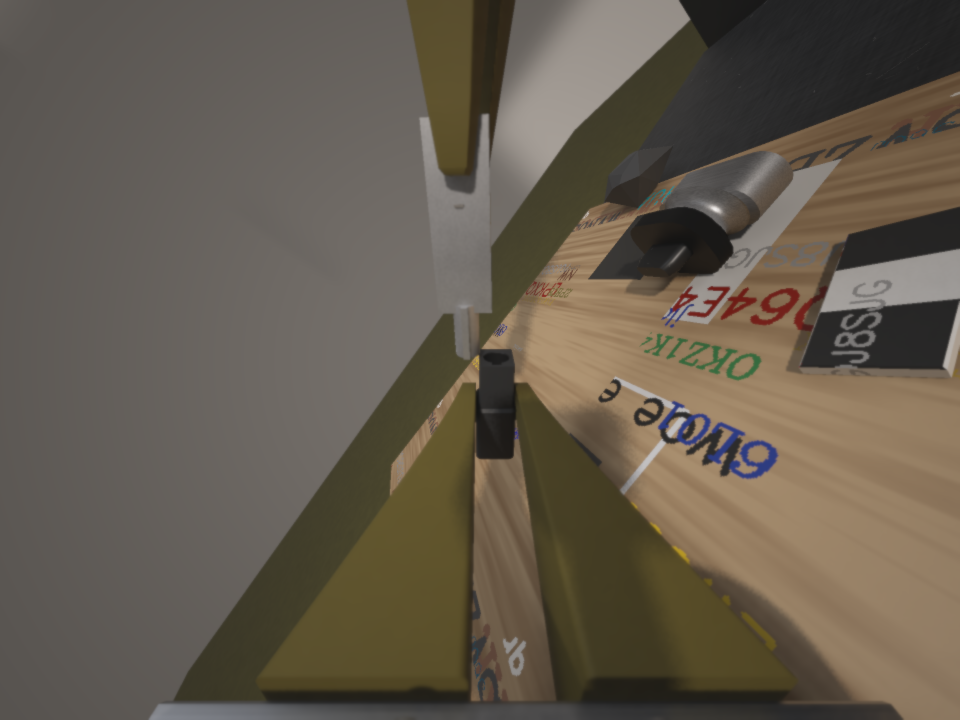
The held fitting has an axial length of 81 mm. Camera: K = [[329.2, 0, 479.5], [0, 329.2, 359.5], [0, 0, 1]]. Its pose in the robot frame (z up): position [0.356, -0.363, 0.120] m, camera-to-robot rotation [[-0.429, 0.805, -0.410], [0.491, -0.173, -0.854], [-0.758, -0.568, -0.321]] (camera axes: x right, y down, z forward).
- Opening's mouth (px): [496, 357]
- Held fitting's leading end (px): [468, 353]
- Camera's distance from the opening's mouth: 14.1 cm
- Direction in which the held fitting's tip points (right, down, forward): [0.03, 0.88, 0.47]
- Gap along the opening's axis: 0.24 cm
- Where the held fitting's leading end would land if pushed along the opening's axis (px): [468, 358]
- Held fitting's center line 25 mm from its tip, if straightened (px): [467, 294]

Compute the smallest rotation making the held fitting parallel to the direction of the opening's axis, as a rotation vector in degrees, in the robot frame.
[0, -3, 2]

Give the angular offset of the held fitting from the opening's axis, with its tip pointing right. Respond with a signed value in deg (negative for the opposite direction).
2

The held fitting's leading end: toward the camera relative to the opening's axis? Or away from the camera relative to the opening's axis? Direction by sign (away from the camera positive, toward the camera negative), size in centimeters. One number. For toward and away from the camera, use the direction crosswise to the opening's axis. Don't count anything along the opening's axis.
-0.10

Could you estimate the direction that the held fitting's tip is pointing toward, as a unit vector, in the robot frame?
[0.50, -0.54, -0.68]

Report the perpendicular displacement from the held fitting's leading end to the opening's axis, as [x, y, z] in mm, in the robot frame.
[-5.8, 5.2, -9.1]

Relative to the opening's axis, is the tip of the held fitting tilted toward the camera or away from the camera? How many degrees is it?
3° away
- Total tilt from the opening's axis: 3°
